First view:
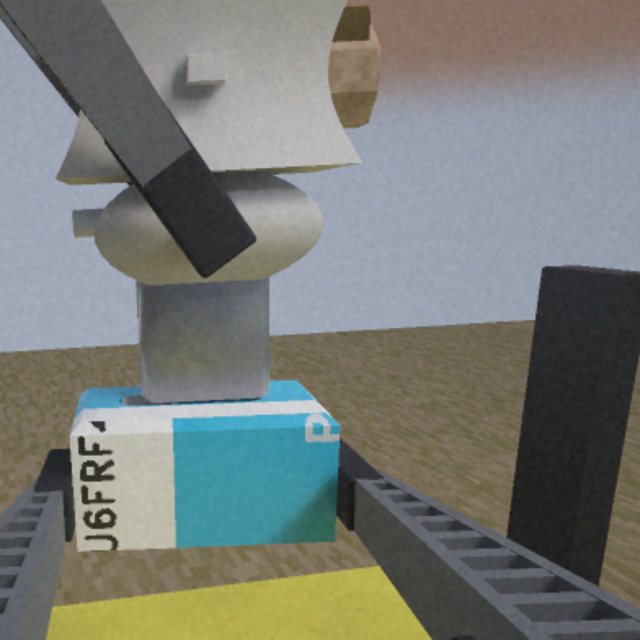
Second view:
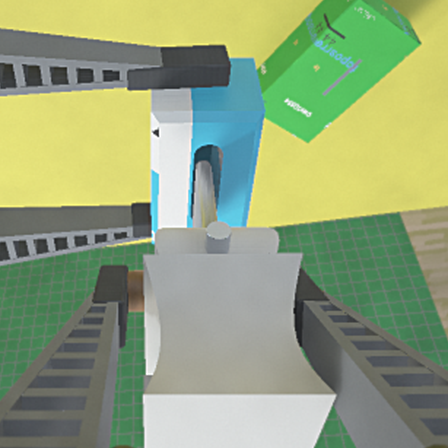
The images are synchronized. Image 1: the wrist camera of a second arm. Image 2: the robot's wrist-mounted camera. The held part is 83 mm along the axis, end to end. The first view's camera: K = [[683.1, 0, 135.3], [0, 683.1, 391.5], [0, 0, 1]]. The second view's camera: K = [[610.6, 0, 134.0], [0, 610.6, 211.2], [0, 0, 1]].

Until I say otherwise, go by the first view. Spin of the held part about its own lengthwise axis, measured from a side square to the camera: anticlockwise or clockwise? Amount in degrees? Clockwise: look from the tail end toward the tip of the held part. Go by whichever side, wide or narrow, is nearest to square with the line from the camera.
anticlockwise, 6°
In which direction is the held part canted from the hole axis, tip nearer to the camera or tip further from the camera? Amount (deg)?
0°
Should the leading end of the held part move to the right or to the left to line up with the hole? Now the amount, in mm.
left, 3.4 mm
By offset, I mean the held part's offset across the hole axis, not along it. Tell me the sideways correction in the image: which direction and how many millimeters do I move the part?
Left, 3.4 mm
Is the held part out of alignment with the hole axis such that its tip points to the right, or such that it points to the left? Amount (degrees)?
right, 1°
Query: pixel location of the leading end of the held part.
(205, 398)
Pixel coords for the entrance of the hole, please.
(190, 398)
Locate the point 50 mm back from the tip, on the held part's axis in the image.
(199, 172)
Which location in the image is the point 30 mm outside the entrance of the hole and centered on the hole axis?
(188, 268)
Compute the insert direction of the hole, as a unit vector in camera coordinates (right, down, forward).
[0.04, 0.96, 0.27]
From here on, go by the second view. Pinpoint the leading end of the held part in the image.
(201, 194)
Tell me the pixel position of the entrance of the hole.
(205, 186)
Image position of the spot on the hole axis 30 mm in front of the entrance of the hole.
(212, 261)
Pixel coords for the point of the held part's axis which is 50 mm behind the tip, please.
(214, 329)
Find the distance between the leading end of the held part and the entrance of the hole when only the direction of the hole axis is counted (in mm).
0.3 mm
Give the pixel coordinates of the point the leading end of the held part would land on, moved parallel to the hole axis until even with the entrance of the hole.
(201, 193)
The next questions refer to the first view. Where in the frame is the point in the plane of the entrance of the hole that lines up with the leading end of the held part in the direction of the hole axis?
(205, 399)
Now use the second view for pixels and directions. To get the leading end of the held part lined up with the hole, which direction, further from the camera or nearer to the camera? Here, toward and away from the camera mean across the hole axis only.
nearer
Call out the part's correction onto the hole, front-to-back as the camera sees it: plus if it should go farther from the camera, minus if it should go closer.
-3.1 mm
